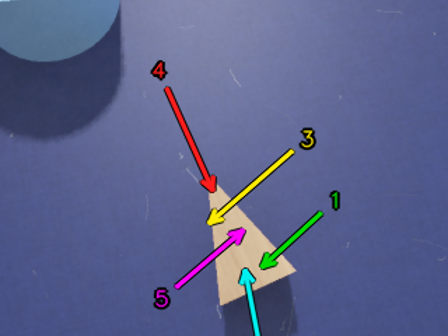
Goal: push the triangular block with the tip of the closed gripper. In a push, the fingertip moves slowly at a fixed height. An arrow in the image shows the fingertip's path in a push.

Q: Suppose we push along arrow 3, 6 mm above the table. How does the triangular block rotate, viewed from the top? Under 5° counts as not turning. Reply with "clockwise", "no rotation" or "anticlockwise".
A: anticlockwise
